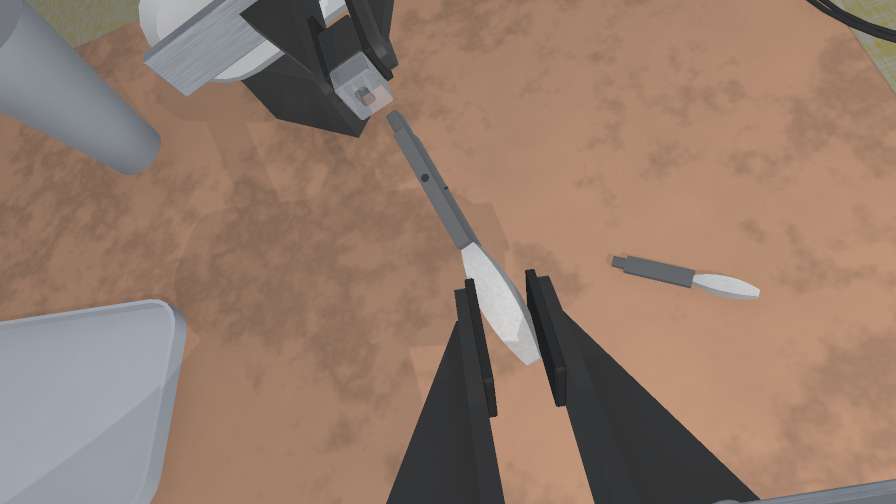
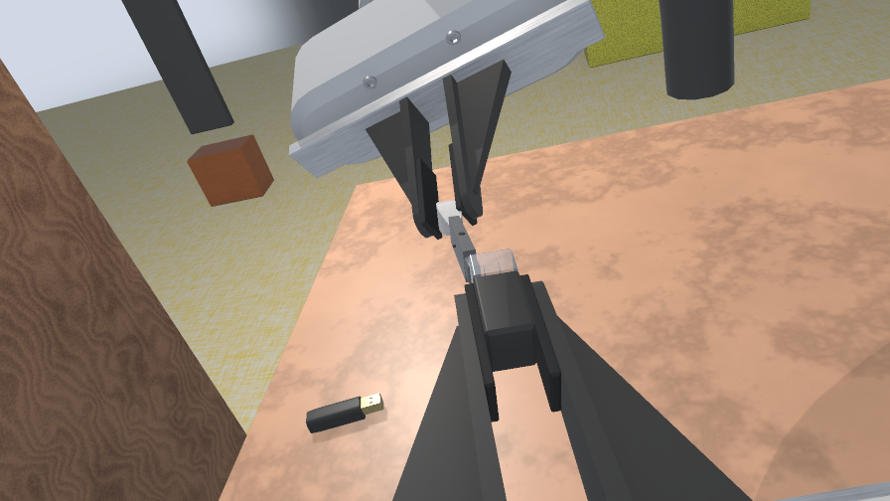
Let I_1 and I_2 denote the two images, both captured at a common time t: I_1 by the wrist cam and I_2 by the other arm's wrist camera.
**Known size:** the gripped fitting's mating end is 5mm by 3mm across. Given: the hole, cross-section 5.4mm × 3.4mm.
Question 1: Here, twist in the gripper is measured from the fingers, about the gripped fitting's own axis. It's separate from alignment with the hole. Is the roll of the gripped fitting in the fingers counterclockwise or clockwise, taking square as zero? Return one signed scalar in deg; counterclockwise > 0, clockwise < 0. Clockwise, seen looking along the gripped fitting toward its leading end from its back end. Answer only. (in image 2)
22
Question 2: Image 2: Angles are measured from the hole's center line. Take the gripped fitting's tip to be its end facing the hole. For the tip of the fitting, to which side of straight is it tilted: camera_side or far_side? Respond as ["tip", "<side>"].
["tip", "camera_side"]
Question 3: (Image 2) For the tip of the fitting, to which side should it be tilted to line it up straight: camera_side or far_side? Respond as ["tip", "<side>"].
["tip", "far_side"]
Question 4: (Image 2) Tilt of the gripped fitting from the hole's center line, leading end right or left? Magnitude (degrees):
5° right
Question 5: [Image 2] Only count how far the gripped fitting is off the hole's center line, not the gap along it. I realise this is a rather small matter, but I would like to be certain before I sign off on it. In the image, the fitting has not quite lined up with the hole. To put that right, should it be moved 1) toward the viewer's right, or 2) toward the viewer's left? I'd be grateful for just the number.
1
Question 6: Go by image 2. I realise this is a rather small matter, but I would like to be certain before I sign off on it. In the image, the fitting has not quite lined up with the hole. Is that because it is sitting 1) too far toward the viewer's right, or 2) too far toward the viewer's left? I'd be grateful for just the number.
2
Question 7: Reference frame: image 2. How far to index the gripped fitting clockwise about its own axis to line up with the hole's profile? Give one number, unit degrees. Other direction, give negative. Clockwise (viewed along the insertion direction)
3
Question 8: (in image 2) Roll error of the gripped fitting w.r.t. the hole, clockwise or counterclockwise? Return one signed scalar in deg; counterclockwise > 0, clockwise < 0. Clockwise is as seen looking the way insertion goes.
3
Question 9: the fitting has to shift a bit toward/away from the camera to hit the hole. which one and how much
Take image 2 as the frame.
toward, 4.8 mm
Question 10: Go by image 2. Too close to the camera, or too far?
Too far.
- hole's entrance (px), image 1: (365, 96)
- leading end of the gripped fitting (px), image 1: (394, 116)
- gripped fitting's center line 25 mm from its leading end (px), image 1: (444, 202)
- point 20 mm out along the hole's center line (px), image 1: (385, 153)
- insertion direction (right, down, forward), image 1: [-0.29, -0.76, 0.58]
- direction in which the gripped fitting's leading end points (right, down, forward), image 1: [-0.46, -0.83, 0.32]
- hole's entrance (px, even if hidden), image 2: (491, 270)
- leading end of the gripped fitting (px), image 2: (474, 275)
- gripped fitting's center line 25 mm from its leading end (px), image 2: (460, 242)
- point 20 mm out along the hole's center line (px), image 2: (478, 219)
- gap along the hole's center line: 5.5 mm
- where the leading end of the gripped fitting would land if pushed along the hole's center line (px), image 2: (478, 290)
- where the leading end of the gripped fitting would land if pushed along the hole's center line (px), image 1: (389, 102)
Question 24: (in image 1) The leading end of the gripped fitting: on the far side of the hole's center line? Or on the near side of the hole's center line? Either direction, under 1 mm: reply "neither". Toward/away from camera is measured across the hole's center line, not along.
far side
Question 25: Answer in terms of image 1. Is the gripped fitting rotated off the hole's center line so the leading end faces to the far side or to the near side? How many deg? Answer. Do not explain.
17° to the near side
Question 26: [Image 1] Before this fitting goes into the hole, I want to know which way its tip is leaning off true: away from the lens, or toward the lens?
Toward the lens
